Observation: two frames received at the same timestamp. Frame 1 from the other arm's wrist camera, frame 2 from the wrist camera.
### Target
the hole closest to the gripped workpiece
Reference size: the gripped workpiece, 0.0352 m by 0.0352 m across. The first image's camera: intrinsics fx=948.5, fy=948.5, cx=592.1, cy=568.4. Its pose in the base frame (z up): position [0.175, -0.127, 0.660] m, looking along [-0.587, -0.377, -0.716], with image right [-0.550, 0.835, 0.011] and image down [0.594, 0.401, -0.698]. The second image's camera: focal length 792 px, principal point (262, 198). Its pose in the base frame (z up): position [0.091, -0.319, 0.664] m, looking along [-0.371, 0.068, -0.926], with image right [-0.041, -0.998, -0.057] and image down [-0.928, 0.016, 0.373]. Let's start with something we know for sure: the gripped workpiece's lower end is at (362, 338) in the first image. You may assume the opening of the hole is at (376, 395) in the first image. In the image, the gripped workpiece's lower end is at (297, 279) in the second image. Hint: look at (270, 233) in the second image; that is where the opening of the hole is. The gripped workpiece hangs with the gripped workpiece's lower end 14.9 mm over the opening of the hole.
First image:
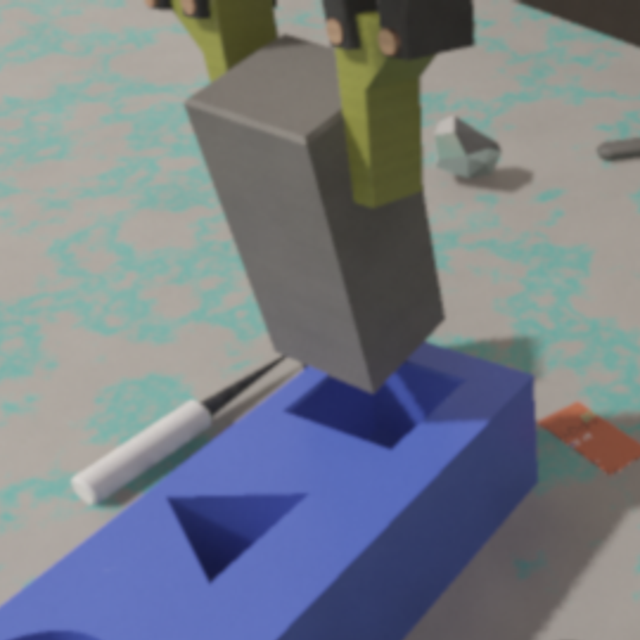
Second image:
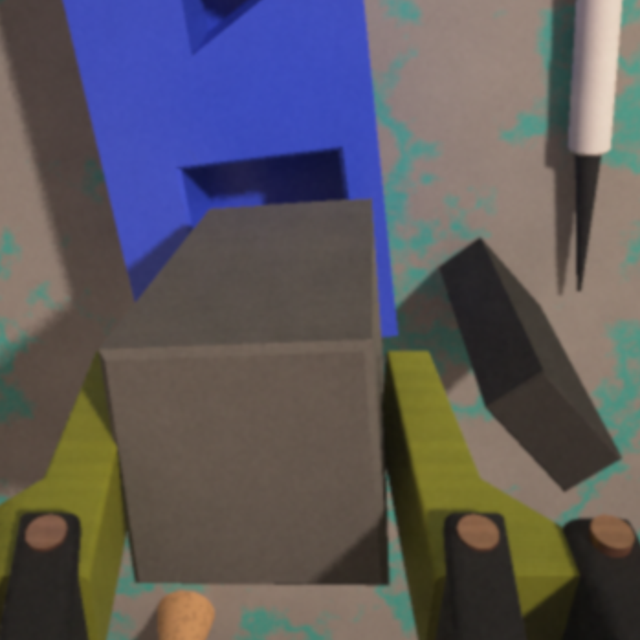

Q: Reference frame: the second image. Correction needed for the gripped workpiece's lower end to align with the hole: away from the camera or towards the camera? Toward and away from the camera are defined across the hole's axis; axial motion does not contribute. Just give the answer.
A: towards
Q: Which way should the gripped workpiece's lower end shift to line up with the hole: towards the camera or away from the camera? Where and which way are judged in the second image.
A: towards
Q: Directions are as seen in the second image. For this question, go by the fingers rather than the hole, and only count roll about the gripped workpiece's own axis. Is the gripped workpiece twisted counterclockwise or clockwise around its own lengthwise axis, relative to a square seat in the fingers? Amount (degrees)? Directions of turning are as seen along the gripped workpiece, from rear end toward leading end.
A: counterclockwise, 5.7 degrees
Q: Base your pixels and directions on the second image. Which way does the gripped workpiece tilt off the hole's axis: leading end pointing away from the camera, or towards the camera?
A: away
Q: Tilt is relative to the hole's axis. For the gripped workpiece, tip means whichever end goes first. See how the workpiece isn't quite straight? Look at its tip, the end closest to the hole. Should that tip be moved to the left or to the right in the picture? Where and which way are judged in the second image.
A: Left
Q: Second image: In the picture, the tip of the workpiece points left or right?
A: right
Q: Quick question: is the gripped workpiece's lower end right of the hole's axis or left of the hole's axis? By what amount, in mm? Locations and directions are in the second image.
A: right, 6.9 mm
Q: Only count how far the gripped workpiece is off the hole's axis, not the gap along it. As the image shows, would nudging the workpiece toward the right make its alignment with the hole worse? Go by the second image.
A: Yes
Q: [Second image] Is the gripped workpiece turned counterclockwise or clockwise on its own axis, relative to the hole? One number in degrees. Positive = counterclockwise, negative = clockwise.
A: -2.1
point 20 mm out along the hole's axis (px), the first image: (365, 336)
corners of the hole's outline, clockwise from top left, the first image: (286, 410), (363, 348), (462, 380), (390, 447)
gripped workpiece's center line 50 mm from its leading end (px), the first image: (320, 182)
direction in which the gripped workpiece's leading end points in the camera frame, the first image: [0.01, 0.58, 0.82]
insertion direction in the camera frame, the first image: [-0.01, 0.70, 0.72]
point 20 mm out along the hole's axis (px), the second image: (265, 272)
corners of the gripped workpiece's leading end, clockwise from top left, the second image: (215, 211), (367, 202), (377, 346), (231, 351)
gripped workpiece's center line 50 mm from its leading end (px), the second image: (268, 384)
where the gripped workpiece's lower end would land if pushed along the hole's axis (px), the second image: (298, 250)
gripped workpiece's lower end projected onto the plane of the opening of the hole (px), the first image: (370, 381)
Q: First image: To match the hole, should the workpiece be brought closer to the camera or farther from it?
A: Closer
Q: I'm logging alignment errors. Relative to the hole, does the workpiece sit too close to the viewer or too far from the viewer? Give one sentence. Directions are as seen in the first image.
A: It sits too far from the viewer.
